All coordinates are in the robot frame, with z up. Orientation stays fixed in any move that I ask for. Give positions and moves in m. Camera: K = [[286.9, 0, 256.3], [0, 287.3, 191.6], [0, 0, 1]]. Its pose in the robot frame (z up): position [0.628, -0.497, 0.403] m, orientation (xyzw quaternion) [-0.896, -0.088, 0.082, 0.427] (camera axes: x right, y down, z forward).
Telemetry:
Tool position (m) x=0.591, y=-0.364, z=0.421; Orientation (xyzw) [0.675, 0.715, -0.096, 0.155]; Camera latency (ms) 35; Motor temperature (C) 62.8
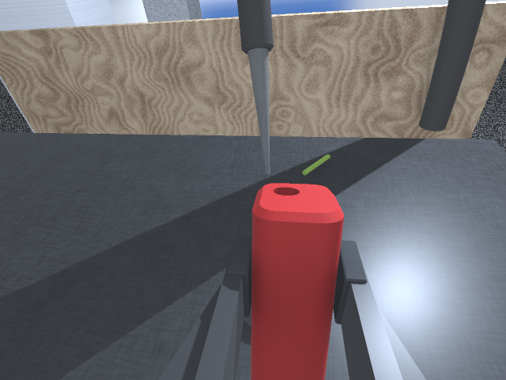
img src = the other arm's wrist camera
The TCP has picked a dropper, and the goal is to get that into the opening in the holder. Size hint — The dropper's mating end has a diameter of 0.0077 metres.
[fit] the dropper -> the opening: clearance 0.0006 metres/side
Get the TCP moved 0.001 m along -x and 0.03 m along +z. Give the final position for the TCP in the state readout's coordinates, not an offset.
x=0.590, y=-0.364, z=0.451

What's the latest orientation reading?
[0.675, 0.715, -0.096, 0.155]

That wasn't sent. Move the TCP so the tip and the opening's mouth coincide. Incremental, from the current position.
x=0.010, y=-0.017, z=0.006
